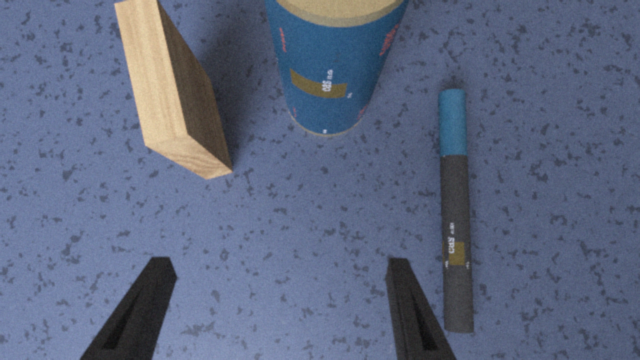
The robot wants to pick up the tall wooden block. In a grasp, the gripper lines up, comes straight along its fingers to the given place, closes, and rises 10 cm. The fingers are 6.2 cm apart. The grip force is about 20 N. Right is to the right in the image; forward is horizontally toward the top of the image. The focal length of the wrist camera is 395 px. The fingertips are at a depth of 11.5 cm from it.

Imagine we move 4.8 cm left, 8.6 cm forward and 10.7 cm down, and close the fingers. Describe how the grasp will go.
It's held firmly, and lifts cleanly.

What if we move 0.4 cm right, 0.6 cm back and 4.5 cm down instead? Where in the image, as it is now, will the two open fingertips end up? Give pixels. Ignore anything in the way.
(221, 273) and (376, 274)

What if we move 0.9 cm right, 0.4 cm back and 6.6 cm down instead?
(244, 265) and (381, 266)
